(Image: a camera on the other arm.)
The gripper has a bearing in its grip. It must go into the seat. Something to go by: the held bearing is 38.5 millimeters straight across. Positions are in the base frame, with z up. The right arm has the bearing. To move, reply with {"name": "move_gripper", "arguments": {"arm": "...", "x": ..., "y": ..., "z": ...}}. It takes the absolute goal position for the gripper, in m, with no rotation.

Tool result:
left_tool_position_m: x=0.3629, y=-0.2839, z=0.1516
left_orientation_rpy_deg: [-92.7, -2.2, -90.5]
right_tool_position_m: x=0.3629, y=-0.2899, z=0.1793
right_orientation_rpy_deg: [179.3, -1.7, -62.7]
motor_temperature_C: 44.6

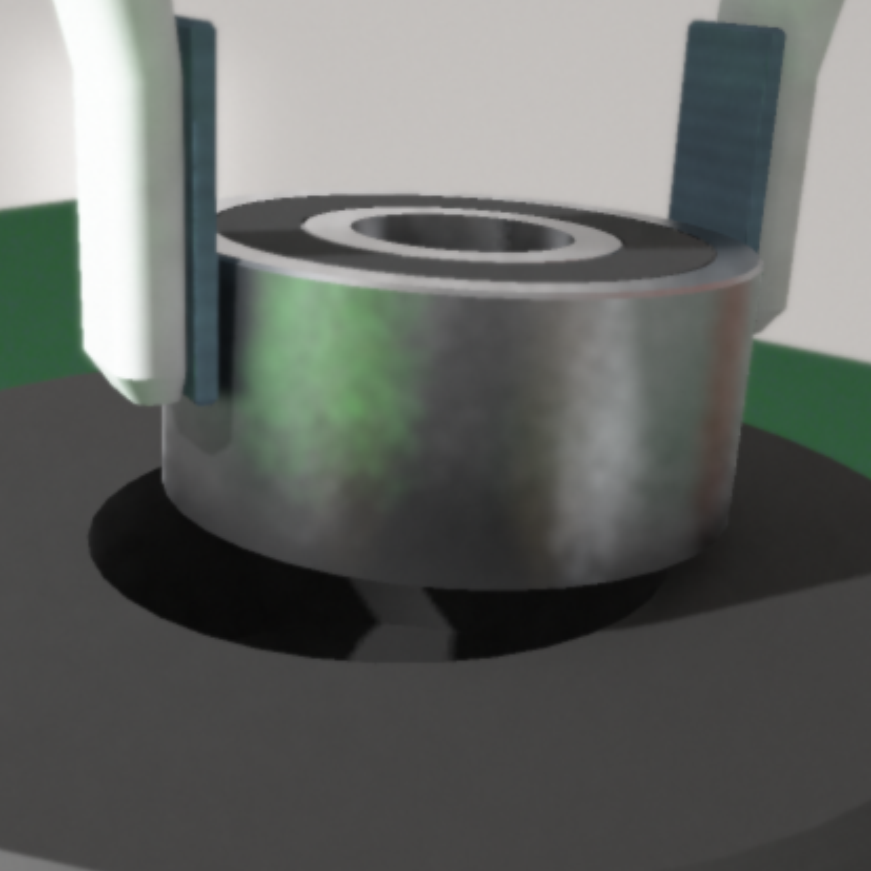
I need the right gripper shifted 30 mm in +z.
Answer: {"name": "move_gripper", "arguments": {"arm": "right", "x": 0.3629, "y": -0.2899, "z": 0.2093}}
